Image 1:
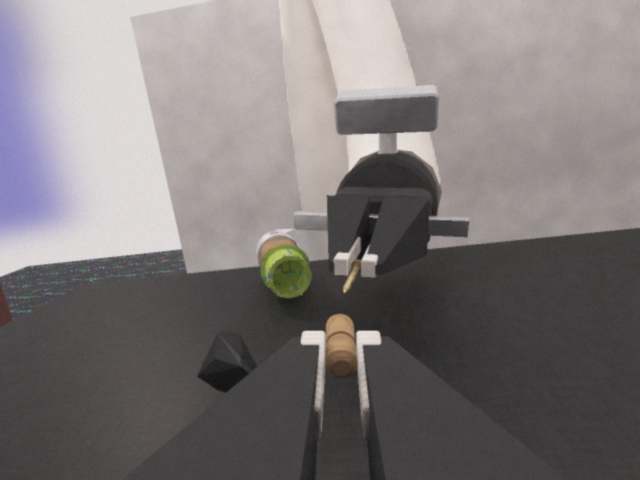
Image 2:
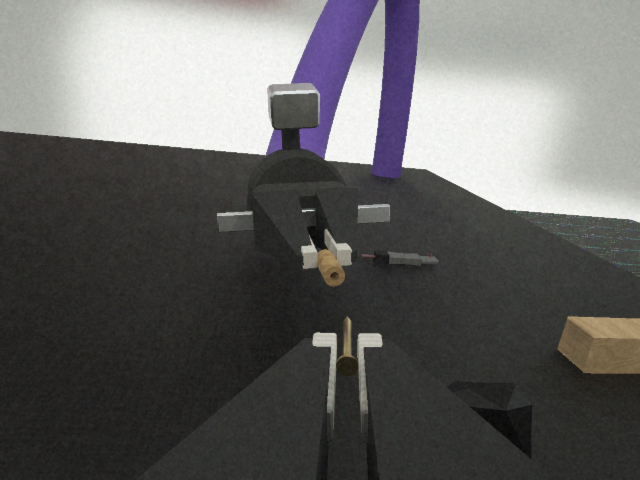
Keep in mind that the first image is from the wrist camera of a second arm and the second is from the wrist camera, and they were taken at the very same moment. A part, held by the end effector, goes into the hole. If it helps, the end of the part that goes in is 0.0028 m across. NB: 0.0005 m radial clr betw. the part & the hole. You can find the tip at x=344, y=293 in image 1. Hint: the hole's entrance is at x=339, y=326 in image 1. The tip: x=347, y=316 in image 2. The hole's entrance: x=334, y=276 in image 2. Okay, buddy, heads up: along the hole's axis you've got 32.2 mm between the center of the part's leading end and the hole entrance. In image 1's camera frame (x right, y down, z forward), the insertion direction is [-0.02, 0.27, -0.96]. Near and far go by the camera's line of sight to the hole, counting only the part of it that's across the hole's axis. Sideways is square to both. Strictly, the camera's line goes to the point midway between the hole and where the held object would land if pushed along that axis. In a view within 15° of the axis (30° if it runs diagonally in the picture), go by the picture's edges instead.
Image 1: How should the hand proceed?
Swing the part's rear end 13.9 degrees left, pivoting on its tip. Move the part 0.0024 m left and 0.0019 m to the near side. Then slide it straight in.

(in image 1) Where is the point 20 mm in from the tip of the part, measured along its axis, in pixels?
x=353, y=274

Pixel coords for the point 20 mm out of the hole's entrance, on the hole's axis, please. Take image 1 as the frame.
x=338, y=301

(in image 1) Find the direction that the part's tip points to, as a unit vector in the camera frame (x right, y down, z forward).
[-0.26, 0.30, -0.92]

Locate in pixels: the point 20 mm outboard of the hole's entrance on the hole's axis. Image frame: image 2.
x=345, y=296

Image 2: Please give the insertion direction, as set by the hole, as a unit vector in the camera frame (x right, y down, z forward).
[-0.18, -0.30, 0.94]

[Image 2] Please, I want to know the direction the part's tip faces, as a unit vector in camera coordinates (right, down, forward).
[0.06, -0.27, 0.96]

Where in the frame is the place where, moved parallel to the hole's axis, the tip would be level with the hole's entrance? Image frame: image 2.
x=328, y=280

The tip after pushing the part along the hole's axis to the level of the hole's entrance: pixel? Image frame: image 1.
x=347, y=331
